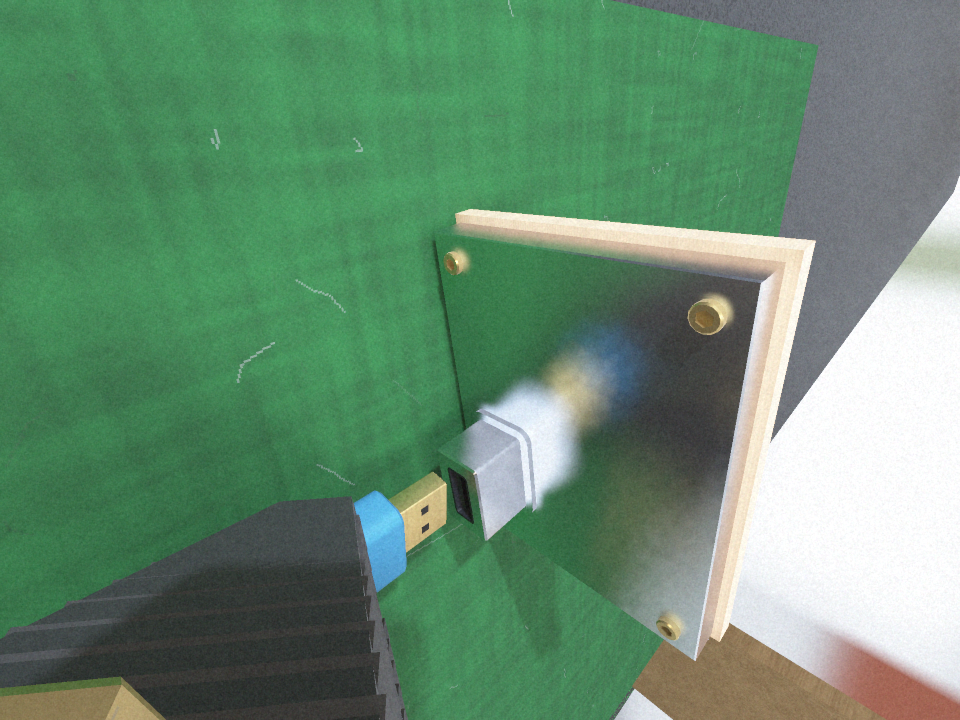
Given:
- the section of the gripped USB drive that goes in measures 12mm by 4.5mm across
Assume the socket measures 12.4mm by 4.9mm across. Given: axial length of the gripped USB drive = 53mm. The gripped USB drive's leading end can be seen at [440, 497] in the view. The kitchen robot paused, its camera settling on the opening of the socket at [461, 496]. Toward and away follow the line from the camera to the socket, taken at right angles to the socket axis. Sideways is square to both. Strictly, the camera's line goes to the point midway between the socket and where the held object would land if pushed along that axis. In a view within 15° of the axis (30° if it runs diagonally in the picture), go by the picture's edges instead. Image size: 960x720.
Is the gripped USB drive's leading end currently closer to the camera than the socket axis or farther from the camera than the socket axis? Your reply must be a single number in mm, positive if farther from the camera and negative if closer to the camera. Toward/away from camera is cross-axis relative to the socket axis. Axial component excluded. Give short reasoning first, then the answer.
Tip at [440, 497], socket at [461, 496]
Gap along the axis ≈ 4.7 mm
Pushed straight in, it lands at [457, 484]
Its miss has a component of 3.5 px closer to the camera
Scale that way ≈ 1.97 px/mm
Offset = 3.5 / 1.97 = 1.8 mm
Final answer: -1.8
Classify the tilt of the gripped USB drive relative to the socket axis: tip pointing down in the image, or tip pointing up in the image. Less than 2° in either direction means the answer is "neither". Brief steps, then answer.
Tip at [440, 497]
10 mm back along its center line: [400, 524]
If it were straight, that would be at [400, 527]
The difference has a component of 2.4 px up in the image
At about 5.27 px/mm, that's 2.4 / 5.27 = 0.5 mm
Its tail end leans asin(0.5 / 10) = 3° that way, so its tip points down in the image
Final answer: down
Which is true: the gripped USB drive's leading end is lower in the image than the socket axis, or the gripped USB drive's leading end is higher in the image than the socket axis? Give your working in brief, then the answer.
Tip at [440, 497], socket at [461, 496]
Gap along the axis ≈ 4.7 mm
Pushed straight in, it lands at [457, 484]
Its miss has a component of 11.7 px up in the image
Scale that way ≈ 4.8 px/mm
Offset = 11.7 / 4.8 = 2.4 mm
Final answer: higher
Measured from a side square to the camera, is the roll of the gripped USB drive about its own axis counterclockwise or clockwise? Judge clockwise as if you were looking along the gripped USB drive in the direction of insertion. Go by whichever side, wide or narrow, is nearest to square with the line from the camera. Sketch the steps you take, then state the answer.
Across its tip, its midline runs from [433, 491] to [447, 503]
Square to the camera, that would run from [434, 487] to [445, 506]
So it's rolled about 34° counterclockwise
Final answer: counterclockwise
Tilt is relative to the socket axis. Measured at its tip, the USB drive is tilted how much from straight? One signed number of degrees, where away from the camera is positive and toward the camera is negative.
+3°
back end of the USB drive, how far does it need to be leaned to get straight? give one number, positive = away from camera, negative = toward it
+3°
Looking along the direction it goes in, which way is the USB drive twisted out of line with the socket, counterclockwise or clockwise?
It's twisted 9° clockwise out of line.
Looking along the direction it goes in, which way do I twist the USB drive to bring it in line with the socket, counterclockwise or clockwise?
Twist it 9° counterclockwise.
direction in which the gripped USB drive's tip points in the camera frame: [0.71, -0.35, 0.61]
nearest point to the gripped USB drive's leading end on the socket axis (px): [444, 509]
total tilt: 4°
